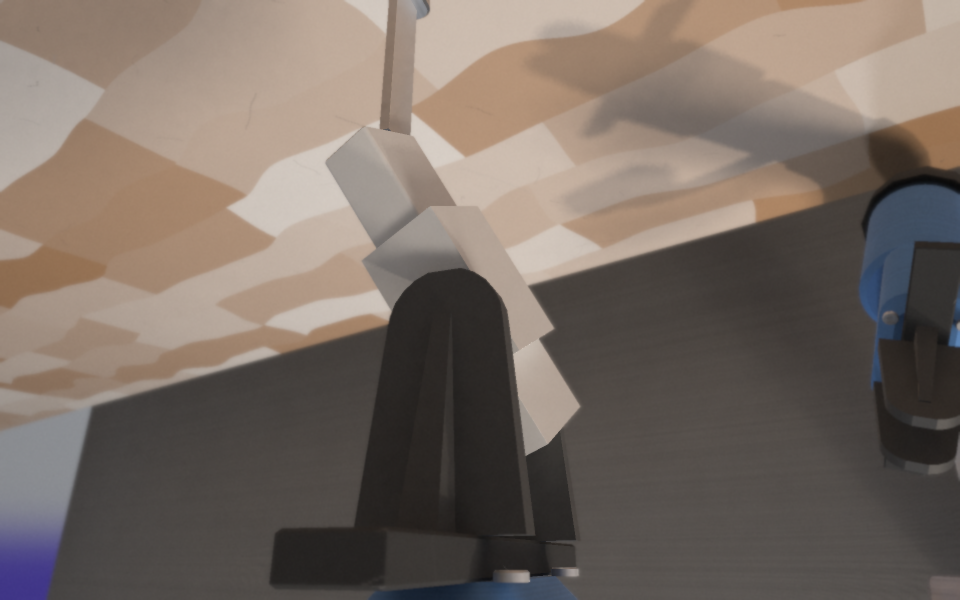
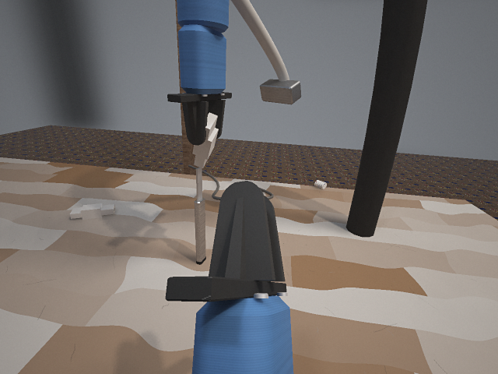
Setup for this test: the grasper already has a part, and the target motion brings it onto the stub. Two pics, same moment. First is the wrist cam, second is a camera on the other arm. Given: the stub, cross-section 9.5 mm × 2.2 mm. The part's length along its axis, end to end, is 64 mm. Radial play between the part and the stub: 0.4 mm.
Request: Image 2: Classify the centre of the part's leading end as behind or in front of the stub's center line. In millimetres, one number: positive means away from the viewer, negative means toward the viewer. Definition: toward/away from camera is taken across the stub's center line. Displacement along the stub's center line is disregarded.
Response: 7
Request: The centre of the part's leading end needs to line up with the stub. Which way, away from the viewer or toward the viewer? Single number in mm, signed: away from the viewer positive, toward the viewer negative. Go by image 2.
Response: -7
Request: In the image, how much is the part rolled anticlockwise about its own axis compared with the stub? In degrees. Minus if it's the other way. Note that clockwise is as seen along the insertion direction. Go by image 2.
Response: 12
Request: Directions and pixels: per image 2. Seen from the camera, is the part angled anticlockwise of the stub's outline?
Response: Yes
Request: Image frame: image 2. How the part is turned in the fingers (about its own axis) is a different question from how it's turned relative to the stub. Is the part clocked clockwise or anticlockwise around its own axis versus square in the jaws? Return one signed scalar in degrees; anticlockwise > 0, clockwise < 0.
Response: 18
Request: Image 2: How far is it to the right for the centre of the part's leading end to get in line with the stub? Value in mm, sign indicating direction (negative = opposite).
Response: -3
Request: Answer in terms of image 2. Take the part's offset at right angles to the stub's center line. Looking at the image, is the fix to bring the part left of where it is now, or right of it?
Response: The fix is to bring it left.
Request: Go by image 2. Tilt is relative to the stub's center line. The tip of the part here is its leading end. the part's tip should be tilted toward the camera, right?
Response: yes
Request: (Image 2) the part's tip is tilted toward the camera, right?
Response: no
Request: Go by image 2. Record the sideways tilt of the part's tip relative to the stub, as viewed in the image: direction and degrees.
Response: Left, 8°
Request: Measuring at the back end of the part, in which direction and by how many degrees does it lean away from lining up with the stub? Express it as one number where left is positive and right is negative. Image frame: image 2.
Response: -8°
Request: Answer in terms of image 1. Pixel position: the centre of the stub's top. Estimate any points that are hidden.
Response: [394, 142]
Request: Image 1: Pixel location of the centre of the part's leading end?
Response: [370, 148]
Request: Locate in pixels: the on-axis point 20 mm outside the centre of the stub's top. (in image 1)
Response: [389, 227]
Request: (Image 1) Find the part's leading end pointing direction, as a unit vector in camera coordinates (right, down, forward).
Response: [-0.52, -0.85, 0.10]
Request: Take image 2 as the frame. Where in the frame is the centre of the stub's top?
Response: [198, 168]
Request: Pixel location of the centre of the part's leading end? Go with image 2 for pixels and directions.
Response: [201, 161]
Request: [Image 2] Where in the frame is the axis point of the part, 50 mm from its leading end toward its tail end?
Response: [207, 131]
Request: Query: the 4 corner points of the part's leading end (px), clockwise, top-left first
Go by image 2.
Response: [199, 154], [208, 157], [202, 168], [193, 165]
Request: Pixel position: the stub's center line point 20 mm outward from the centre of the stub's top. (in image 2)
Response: [198, 151]
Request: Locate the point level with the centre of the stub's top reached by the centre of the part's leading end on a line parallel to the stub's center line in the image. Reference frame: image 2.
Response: [201, 166]
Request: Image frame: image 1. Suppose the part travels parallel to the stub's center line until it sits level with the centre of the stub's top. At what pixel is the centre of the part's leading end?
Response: [372, 123]
